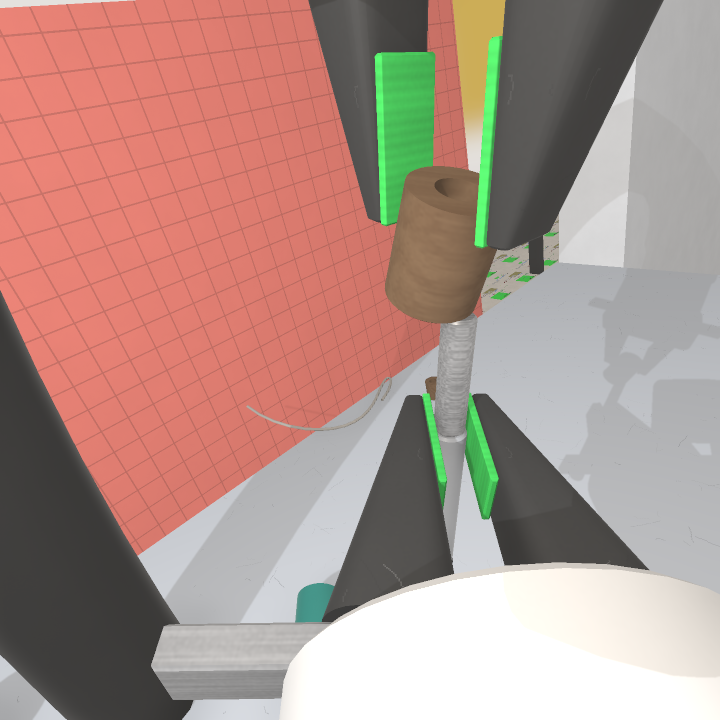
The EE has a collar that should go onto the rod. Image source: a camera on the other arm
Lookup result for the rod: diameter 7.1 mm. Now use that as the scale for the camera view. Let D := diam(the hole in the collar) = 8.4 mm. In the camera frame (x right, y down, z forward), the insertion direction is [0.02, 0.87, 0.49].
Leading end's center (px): [430, 294]
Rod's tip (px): [459, 314]
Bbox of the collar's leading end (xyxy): [384, 268, 475, 324]
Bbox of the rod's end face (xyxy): [444, 309, 474, 321]
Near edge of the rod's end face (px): [459, 321]
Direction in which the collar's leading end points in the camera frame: [-0.12, 0.70, 0.70]
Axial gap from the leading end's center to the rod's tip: 3.9 mm
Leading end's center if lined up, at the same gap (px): [461, 296]
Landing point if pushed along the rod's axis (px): [429, 312]
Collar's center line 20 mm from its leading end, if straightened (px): [436, 186]

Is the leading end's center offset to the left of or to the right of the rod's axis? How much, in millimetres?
Left, 6.0 mm

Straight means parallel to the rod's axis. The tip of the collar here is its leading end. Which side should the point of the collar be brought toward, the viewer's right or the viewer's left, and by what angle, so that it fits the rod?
The viewer's right, 11°

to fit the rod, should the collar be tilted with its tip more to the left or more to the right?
right

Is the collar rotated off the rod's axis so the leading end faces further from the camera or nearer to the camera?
Further
